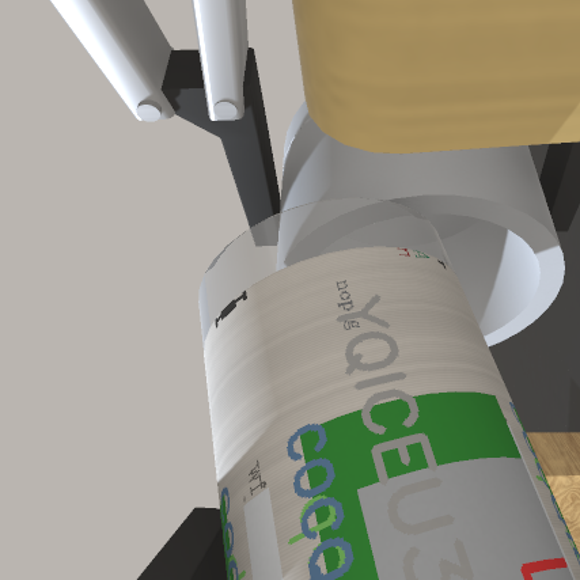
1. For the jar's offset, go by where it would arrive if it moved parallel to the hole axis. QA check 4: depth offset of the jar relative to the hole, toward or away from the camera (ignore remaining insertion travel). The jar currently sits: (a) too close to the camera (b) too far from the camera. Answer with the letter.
a
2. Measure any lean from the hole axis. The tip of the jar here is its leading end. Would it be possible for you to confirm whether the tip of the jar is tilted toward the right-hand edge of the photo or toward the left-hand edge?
It is tilted toward the left-hand edge.
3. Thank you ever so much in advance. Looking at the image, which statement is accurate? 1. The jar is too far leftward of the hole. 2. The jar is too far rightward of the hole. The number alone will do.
1
